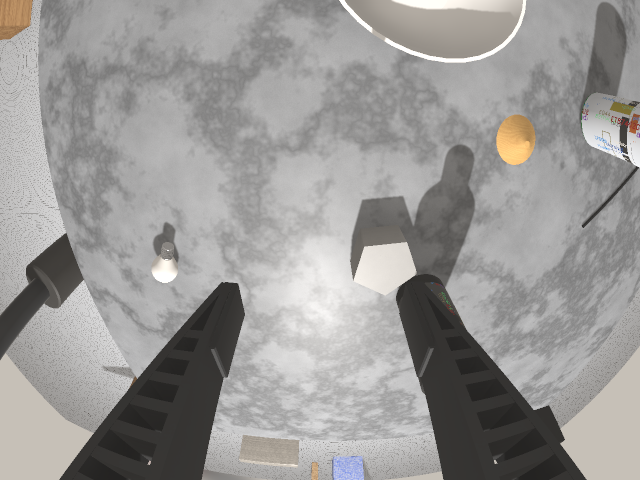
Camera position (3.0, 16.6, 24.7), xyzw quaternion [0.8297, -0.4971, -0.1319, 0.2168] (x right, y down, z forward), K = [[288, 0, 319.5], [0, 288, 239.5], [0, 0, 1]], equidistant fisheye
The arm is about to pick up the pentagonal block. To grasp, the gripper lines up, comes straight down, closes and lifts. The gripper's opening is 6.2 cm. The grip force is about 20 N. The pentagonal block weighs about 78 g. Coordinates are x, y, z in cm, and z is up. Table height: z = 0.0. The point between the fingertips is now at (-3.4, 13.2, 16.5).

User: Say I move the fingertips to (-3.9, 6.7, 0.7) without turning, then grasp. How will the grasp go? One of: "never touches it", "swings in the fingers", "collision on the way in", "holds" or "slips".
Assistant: never touches it

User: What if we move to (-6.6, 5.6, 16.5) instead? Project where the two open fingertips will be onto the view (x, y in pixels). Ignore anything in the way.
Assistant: (360, 387) and (465, 376)

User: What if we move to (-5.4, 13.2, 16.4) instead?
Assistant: (227, 326) and (371, 328)

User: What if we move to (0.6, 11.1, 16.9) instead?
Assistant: (341, 248) and (505, 246)

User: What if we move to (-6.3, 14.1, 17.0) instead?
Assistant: (202, 340) and (344, 345)

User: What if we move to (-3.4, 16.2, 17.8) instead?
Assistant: (159, 287) and (337, 292)

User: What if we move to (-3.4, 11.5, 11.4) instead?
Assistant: (292, 249) and (404, 248)

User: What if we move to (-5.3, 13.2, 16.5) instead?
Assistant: (229, 327) and (374, 328)
